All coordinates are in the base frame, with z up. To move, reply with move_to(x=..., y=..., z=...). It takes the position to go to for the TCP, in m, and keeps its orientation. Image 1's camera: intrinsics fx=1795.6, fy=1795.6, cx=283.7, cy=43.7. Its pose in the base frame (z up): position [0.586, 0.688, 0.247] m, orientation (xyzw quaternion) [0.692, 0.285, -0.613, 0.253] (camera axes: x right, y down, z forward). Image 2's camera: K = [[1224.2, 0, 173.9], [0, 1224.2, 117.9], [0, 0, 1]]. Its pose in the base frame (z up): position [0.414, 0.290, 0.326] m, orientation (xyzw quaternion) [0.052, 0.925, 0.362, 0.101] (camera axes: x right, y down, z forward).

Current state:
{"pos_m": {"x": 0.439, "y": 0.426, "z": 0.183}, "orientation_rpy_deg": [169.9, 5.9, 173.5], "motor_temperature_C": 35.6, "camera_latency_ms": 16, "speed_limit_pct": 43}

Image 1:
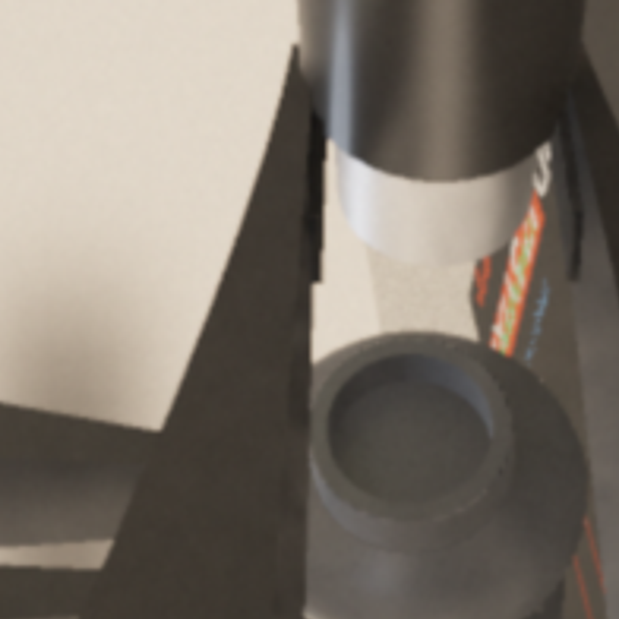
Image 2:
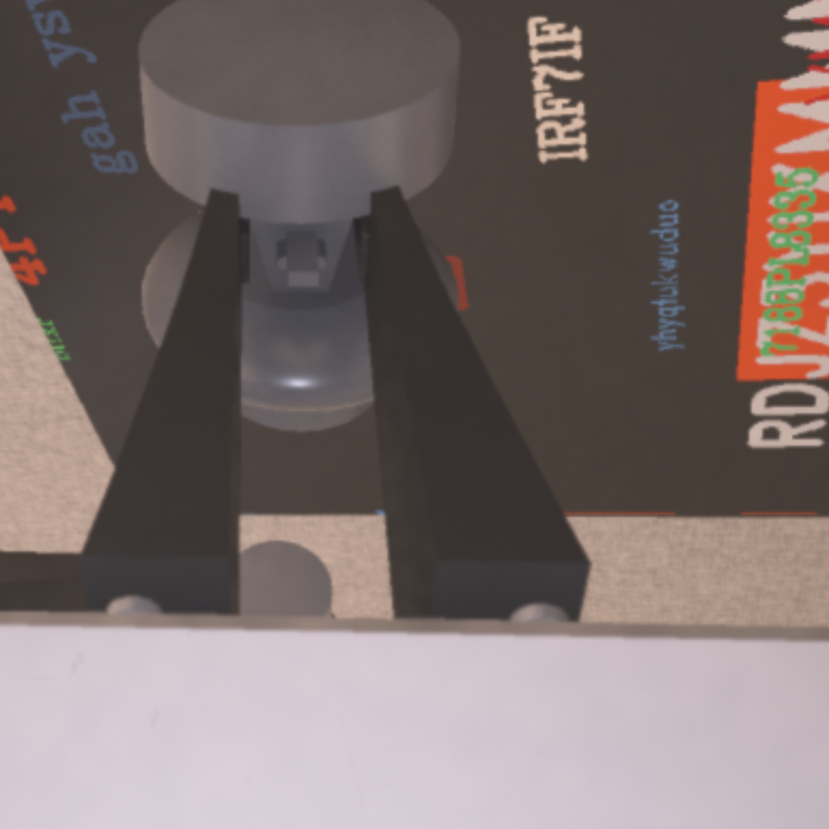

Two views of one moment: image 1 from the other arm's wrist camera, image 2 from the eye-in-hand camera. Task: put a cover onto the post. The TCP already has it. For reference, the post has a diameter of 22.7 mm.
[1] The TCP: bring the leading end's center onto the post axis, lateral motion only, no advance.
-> move_to(x=0.443, y=0.426, z=0.181)

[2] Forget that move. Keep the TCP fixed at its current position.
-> move_to(x=0.439, y=0.426, z=0.183)
